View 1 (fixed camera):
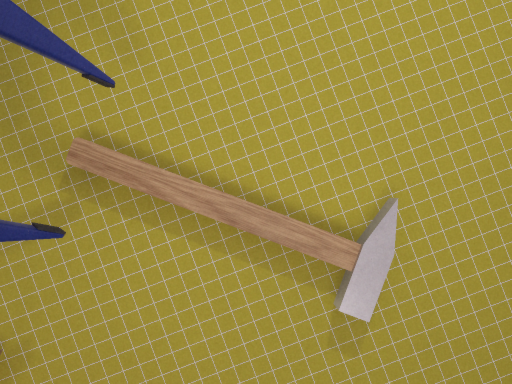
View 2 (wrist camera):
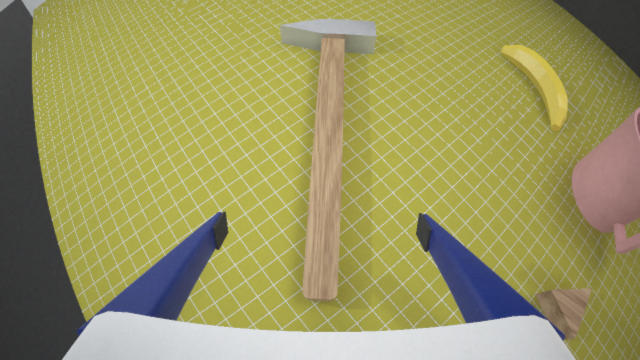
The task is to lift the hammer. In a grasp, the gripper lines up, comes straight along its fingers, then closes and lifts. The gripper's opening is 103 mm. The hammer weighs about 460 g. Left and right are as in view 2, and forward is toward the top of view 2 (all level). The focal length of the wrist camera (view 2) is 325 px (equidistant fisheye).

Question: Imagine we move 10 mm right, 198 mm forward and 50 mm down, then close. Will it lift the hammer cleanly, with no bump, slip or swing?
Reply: Yes.

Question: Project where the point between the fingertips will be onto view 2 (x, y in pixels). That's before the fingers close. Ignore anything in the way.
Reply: (331, 43)

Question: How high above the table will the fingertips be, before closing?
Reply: 22 mm

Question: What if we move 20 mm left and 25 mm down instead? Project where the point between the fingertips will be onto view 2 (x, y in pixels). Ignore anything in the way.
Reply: (289, 236)

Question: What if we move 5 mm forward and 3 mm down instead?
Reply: (322, 216)
